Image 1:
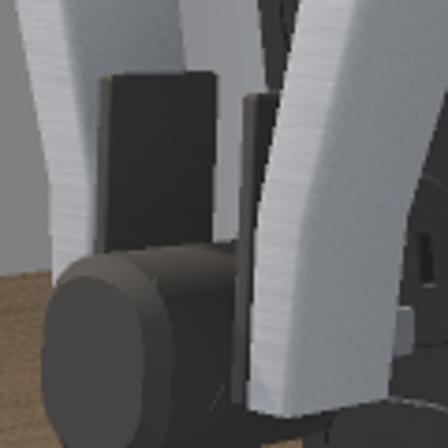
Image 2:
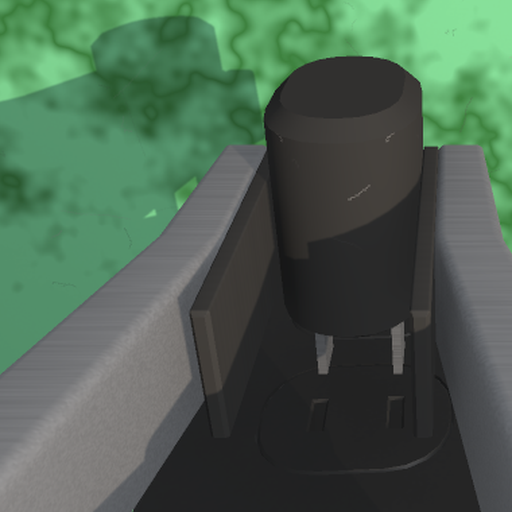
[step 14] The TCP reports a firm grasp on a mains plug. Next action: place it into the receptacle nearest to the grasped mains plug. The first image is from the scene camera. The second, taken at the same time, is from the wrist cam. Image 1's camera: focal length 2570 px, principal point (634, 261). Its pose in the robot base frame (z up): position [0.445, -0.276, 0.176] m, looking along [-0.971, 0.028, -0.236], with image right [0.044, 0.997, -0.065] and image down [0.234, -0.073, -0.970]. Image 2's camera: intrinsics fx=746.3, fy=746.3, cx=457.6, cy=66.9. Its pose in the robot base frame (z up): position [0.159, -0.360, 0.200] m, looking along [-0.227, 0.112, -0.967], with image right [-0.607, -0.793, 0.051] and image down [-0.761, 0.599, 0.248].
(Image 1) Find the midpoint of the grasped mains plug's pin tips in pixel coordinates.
(376, 322)
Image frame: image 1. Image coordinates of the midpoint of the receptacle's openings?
(389, 256)
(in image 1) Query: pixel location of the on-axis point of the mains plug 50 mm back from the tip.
(109, 364)
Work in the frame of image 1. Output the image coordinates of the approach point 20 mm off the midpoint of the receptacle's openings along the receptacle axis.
(292, 290)
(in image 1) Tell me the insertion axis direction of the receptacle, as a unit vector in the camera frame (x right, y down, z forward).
[0.57, -0.23, 0.79]
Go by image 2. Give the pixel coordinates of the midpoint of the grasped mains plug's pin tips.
(362, 361)
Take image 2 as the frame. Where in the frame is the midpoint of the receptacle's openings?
(356, 413)
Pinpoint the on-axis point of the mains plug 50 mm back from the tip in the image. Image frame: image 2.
(345, 102)
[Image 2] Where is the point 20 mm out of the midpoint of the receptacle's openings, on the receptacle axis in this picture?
(351, 304)
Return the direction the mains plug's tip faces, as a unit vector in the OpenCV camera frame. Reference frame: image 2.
[0.00, 0.92, 0.39]
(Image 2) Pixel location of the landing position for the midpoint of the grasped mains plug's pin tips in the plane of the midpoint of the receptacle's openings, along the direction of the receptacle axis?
(363, 378)
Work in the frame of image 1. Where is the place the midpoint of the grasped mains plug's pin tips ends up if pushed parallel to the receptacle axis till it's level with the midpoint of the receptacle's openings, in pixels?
(392, 316)
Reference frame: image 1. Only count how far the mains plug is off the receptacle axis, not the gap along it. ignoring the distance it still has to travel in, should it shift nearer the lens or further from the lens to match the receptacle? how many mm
nearer the lens, 3.5 mm
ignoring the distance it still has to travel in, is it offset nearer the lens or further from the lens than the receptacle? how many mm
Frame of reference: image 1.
further from the lens, 3.5 mm
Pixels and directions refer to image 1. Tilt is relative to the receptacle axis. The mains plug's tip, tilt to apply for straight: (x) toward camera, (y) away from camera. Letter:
x
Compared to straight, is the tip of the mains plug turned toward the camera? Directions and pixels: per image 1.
No
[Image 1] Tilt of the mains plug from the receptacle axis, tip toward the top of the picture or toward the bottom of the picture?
Down
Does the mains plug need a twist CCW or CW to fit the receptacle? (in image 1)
It needs a 3° twist CCW.
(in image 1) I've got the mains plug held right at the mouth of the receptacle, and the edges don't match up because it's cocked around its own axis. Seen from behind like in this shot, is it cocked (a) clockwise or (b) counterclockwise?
a
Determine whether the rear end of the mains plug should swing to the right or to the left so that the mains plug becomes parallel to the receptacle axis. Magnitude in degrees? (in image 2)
Right, 1°
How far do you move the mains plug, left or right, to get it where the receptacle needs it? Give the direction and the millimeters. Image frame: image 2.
1.4 mm left
